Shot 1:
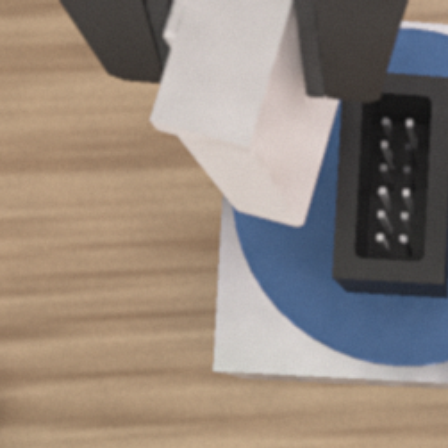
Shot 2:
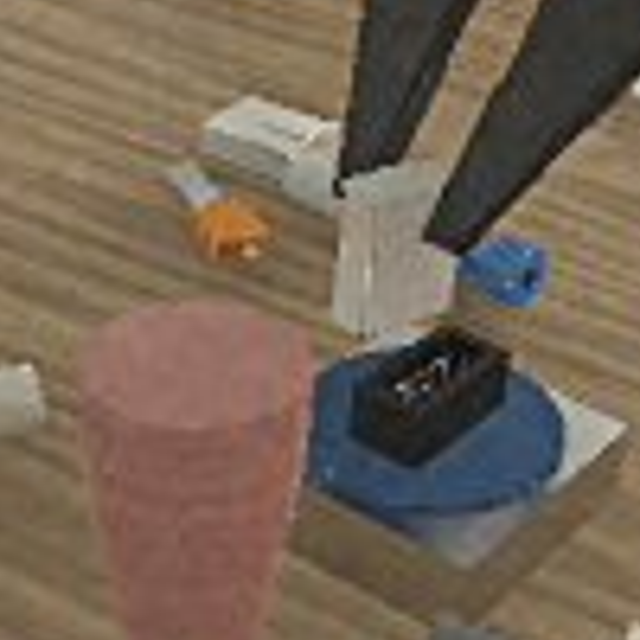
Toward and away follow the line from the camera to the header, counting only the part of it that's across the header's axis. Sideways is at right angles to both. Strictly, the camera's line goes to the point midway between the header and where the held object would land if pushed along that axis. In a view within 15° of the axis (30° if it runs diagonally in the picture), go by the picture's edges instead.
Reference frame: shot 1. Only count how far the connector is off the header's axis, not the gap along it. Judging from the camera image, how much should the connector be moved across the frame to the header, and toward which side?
9.0 mm toward the right
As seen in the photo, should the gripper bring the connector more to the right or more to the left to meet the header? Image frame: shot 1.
It should bring it more to the right.
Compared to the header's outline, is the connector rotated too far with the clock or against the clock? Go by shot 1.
with
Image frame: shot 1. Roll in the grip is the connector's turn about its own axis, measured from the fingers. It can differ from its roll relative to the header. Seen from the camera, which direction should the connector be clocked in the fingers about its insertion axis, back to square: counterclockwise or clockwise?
counterclockwise
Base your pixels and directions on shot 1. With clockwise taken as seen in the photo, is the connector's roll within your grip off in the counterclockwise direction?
No
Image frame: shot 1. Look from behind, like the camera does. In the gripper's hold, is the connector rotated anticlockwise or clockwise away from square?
It's rotated clockwise by 12 degrees.
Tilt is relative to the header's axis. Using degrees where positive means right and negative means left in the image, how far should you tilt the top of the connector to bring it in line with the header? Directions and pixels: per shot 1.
-3°
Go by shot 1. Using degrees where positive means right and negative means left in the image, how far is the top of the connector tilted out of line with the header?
3°
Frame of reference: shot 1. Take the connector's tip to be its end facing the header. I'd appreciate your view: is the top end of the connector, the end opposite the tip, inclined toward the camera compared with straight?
No
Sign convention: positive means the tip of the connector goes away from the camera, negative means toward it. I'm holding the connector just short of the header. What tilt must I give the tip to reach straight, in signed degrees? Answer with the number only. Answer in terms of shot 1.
3
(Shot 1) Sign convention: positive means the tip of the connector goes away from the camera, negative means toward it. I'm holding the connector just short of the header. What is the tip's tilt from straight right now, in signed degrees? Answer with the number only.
-3
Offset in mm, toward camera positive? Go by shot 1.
-8.3 mm
